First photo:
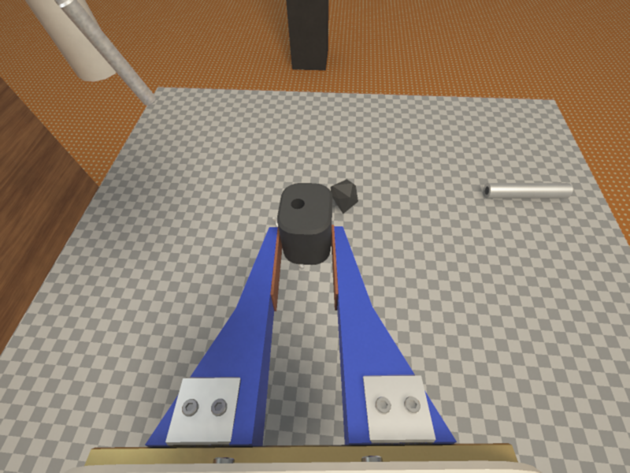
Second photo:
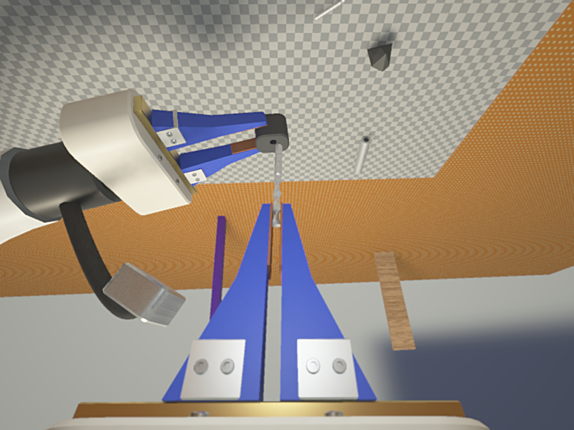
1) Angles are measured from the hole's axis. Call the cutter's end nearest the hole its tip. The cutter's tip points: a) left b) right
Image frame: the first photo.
b
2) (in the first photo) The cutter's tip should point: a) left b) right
a
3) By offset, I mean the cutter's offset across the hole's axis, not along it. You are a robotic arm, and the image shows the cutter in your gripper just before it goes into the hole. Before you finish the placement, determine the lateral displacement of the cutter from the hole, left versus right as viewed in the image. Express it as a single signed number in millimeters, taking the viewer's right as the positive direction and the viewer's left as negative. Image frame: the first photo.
-40.6 mm
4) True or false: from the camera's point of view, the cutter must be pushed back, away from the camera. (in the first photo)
False
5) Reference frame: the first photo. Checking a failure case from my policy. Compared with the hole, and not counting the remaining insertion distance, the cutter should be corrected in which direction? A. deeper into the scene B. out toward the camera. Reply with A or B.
B
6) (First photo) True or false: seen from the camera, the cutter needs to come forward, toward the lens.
True
